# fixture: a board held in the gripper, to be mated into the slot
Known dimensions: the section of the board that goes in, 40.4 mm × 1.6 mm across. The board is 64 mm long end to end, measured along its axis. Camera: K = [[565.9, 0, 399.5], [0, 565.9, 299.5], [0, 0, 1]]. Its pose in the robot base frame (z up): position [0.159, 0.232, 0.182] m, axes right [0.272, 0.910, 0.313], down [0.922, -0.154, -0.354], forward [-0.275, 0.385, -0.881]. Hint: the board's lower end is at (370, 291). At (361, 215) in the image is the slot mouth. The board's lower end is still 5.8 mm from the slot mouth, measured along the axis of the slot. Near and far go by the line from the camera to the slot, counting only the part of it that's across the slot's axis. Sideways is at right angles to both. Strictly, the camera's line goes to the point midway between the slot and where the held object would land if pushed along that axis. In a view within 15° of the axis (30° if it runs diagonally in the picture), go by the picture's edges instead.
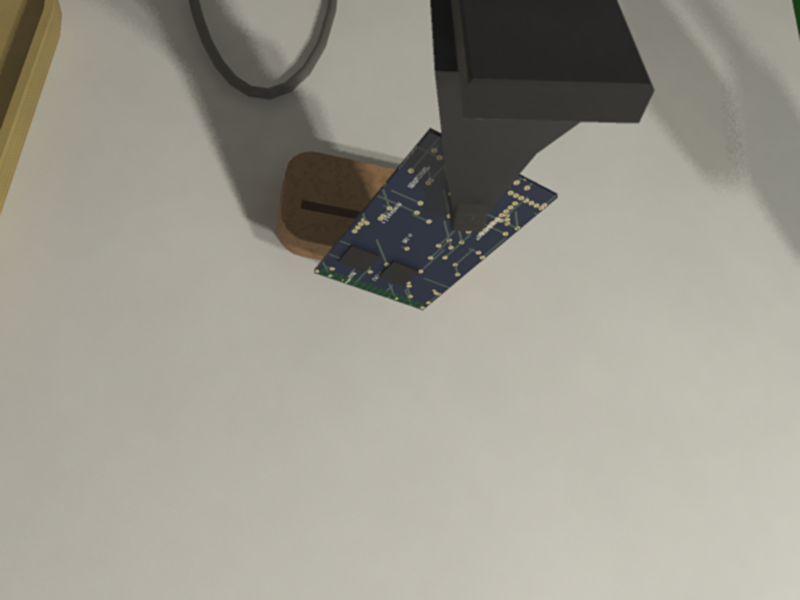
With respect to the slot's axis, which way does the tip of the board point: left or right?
left
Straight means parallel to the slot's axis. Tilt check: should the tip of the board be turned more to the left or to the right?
right
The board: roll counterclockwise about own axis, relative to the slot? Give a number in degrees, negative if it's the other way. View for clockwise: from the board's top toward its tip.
-3
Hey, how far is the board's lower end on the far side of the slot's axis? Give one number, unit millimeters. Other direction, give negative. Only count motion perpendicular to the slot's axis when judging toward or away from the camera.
-26.5
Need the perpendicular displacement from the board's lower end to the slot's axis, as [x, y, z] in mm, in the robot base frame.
[-30.2, 6.4, 0.0]
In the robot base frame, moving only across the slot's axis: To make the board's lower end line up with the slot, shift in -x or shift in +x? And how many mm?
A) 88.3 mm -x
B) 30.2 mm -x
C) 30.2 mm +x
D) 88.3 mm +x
B
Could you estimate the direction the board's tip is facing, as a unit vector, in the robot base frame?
[0.10, -0.28, -0.95]
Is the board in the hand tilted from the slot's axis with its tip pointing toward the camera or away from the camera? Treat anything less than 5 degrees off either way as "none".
toward
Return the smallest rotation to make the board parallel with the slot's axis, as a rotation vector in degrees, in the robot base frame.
[17, 6, 0]
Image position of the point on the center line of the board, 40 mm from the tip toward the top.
(442, 219)
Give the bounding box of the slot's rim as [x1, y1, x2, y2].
[300, 199, 417, 231]
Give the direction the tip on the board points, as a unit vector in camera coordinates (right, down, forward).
[-0.53, 0.48, 0.70]
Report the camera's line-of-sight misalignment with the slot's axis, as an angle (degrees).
33 degrees
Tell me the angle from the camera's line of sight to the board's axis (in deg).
44 degrees
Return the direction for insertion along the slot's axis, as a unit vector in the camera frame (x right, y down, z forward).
[-0.31, 0.35, 0.88]
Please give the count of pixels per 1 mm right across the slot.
2.9
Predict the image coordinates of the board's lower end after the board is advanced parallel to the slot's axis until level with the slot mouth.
(366, 297)
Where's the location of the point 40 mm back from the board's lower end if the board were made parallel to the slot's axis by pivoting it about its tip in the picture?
(411, 234)
